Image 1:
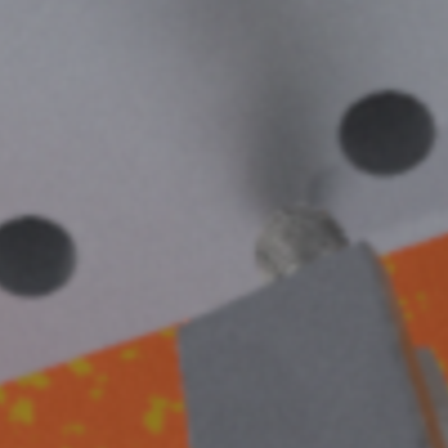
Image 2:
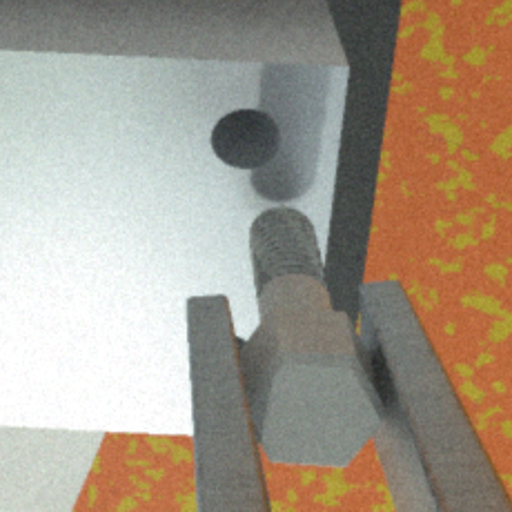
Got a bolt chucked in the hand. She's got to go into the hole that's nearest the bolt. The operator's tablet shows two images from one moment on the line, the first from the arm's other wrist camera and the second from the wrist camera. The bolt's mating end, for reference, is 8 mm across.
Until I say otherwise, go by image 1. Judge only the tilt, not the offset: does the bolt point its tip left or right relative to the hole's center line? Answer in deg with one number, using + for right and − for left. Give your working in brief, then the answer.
Tip at (299, 245)
10 mm back along its center line: (325, 311)
If it were straight, that would be at (316, 319)
The difference has a component of 10.5 px right
At about 12.76 px/mm, that's 10.5 / 12.76 = 0.8 mm
Its tail end leans asin(0.8 / 10) = 5° that way, so its tip points left
Answer: -5
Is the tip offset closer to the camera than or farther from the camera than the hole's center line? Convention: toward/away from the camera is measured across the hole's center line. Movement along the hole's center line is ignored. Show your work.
Image 1: tip at (299, 245), hole at (386, 133)
Image 2: tip at (281, 234), hole at (245, 139)
Let g be the gap along the axis, d the offset away from image 1's camera, and s the offset to the right in image 1
s ≈ -9.6 mm
In image 1 it looks 6.6 mm out along the axis: 0.54 g + 0.84 d + 0.05 s = 6.6
In image 2 it looks 2.1 mm across the axis (right is positive): 0.94 d + 0.34 s = 2.1
Solving: g = 4.2 mm, d = 5.7 mm
Answer: farther
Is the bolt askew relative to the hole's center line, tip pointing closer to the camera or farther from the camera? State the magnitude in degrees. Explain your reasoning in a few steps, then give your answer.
Tip at (299, 245)
10 mm back along its center line: (325, 311)
If it were straight, that would be at (316, 319)
The difference has a component of 5.4 px closer to the camera
At about 10.89 px/mm, that's 5.4 / 10.89 = 0.5 mm
Its tail end leans asin(0.5 / 10) = 3° that way, so its tip points farther from the camera
Answer: farther, 3 degrees
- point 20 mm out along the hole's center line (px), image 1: (435, 277)
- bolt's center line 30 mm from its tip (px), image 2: (311, 404)
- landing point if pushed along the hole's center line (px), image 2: (277, 213)
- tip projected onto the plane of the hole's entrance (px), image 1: (292, 216)
